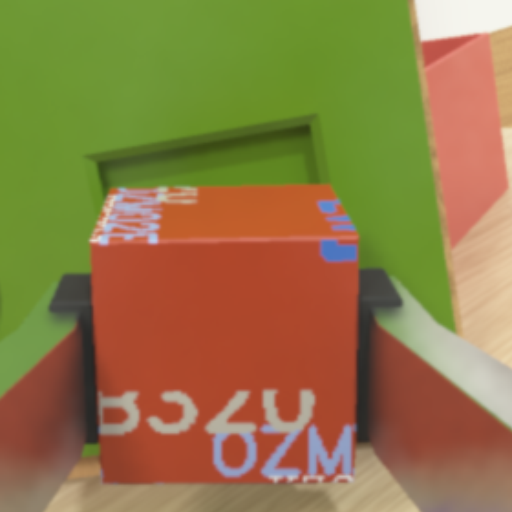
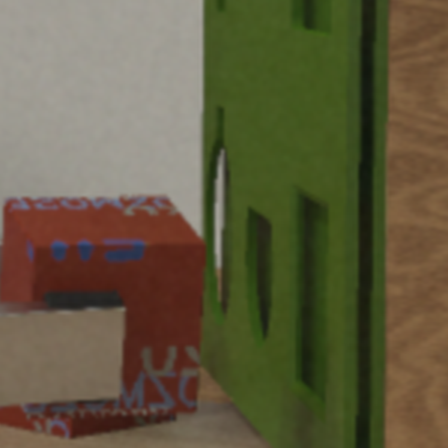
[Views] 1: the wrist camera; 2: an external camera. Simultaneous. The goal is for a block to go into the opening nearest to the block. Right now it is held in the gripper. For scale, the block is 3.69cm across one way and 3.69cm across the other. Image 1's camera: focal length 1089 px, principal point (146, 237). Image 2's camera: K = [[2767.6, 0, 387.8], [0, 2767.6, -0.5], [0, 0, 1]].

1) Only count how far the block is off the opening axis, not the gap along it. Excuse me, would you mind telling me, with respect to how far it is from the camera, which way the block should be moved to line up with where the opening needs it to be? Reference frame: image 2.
Farther from the camera
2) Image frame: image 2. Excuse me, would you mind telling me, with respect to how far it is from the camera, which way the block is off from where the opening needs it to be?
Too near the camera
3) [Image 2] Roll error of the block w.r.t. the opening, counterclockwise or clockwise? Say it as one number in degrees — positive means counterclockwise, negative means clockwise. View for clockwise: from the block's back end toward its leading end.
-10
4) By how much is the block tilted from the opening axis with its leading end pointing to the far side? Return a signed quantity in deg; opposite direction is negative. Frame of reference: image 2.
6
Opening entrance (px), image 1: (220, 249)
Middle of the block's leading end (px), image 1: (221, 290)
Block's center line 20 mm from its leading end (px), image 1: (223, 328)
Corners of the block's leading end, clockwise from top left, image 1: (110, 188), (329, 183), (327, 388), (119, 390)
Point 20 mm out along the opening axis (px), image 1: (211, 280)
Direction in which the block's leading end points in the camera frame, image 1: [0.05, -0.25, 0.97]
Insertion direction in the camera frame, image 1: [0.15, -0.27, 0.95]
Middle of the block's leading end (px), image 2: (182, 301)
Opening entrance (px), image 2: (307, 299)
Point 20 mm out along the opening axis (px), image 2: (216, 300)
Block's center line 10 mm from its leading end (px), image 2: (136, 302)
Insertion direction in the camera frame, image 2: [0.98, 0.01, 0.20]
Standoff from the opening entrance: 28 mm
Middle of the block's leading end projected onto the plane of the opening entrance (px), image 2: (309, 299)
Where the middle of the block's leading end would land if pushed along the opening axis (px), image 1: (232, 246)
